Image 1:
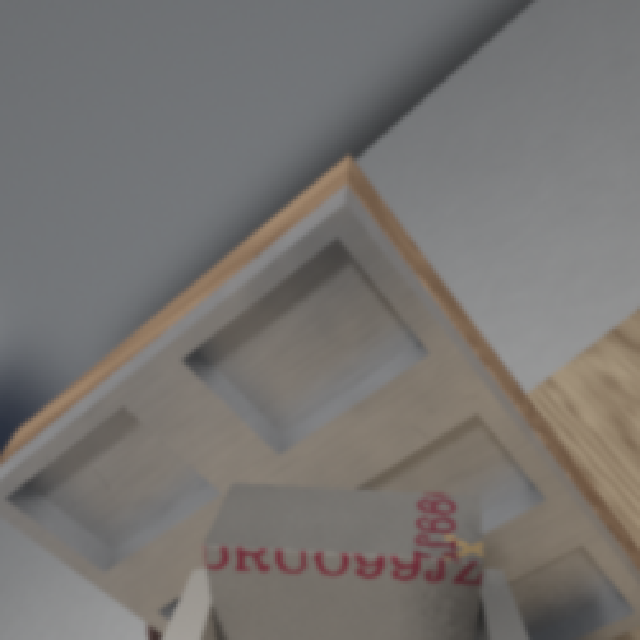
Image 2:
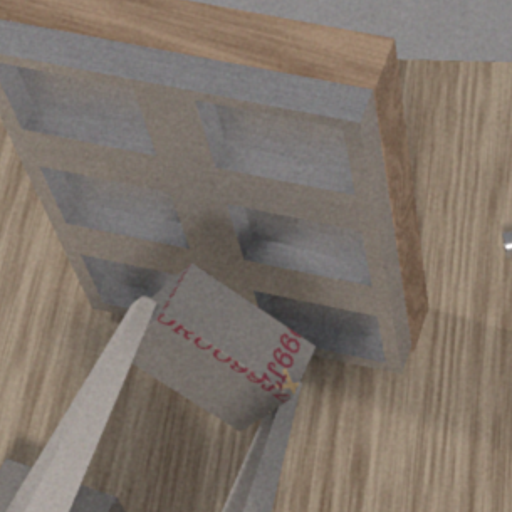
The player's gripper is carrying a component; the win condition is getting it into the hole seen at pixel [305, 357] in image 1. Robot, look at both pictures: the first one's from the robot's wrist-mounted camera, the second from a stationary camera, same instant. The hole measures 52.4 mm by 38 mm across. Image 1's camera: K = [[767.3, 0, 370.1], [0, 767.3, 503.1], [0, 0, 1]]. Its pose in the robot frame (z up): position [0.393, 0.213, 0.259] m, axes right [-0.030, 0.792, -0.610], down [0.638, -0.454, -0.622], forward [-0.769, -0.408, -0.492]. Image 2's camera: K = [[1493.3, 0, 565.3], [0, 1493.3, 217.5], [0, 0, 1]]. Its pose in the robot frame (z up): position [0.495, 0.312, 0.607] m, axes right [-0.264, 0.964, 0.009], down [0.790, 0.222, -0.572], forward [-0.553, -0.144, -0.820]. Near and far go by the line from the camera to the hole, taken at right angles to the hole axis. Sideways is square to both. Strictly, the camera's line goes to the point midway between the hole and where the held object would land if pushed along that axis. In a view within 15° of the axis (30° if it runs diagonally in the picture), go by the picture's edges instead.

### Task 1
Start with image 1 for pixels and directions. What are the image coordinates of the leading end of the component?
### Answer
(355, 559)

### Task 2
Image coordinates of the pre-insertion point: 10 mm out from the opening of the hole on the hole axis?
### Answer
(302, 376)

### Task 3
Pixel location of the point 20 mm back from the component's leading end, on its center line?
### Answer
(344, 622)

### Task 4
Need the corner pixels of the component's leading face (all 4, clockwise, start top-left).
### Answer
(232, 482), (480, 495), (467, 630), (246, 615)

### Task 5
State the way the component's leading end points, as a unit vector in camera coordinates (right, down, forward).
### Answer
[0.09, -0.54, 0.84]

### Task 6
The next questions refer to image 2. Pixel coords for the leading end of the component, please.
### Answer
(229, 324)

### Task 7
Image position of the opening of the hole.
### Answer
(276, 148)

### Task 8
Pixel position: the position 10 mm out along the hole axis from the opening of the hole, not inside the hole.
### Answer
(267, 171)

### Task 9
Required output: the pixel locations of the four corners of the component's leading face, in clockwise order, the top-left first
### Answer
(144, 303), (191, 262), (315, 345), (264, 381)

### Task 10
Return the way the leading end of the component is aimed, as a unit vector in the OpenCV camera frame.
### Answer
[0.23, -0.71, 0.66]

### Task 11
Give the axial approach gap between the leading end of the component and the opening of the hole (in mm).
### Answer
59 mm

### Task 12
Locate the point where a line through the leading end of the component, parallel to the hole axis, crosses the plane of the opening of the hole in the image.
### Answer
(287, 186)

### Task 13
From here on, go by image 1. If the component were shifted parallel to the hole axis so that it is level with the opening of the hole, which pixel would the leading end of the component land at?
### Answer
(358, 412)

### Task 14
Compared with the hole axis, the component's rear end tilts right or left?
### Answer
Left

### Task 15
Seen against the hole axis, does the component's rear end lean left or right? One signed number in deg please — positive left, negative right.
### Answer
6

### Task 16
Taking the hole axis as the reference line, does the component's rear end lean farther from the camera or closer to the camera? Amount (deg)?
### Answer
Closer, 5°

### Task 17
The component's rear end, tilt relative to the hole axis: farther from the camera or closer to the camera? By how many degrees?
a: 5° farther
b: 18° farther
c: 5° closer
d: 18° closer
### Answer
c

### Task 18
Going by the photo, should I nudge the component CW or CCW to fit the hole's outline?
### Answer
Nudge it 38° CCW.

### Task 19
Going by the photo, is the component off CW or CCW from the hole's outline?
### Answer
It's off 38° CW.

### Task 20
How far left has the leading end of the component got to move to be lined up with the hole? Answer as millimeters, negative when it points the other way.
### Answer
15

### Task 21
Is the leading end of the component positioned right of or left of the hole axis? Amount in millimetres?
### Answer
Right, 15 mm

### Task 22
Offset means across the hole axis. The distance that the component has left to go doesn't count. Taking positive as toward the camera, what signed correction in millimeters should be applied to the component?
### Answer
+15 mm
